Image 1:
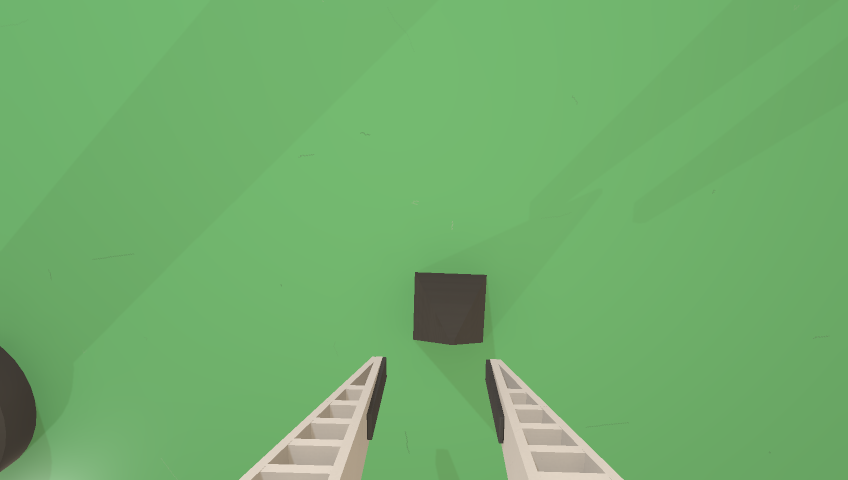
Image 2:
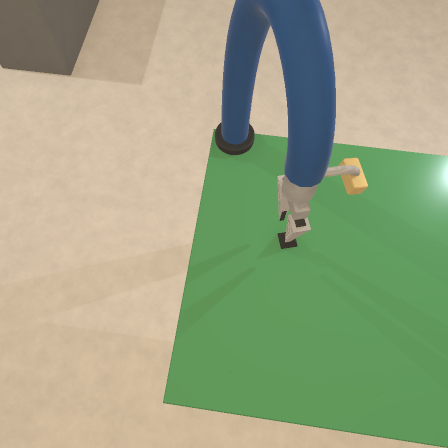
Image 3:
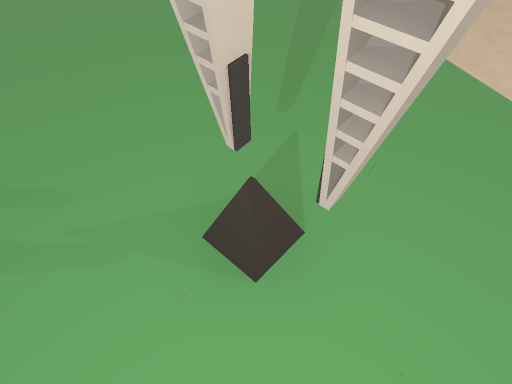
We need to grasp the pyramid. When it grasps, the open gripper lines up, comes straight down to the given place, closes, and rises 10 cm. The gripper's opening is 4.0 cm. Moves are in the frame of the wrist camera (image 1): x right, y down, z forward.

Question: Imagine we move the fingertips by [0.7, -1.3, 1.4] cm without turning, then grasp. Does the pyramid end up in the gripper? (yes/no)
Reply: yes

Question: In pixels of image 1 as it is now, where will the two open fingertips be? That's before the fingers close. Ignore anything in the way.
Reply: [405, 328] and [496, 329]

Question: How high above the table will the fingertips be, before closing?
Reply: 2.6 cm

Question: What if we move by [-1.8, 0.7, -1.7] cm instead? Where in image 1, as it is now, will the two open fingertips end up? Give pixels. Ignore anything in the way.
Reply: [334, 398] and [443, 401]

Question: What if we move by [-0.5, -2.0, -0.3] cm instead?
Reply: [374, 319] and [474, 321]
